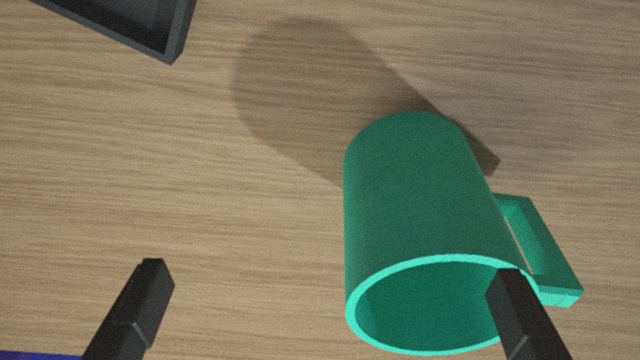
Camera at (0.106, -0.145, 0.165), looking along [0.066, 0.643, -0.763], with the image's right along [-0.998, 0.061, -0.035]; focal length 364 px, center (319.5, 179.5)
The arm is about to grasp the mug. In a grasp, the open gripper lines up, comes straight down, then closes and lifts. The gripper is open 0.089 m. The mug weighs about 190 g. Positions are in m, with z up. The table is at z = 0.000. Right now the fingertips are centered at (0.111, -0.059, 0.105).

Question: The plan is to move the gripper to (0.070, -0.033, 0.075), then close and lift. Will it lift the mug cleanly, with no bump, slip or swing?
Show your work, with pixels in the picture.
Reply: Open fingertips: (323, 246) and (561, 252)
Their height above the table: 0.075 m
Way in: clear.
The fingers overlap it by 0.015 m from their tips.
Width at the pads: 0.064 m
Once gripped, the pads press on it about 20° from head-on.
Weight: about 190 g
Center of mass: (428, 218), 0.021 m horizontally from the middle of where it's gripped
The pads can hold that.
Answer: Yes

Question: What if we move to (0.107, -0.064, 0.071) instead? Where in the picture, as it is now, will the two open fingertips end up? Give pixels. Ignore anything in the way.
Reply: (211, 181) and (474, 187)

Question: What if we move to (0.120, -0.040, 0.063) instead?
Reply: (201, 213) and (422, 218)
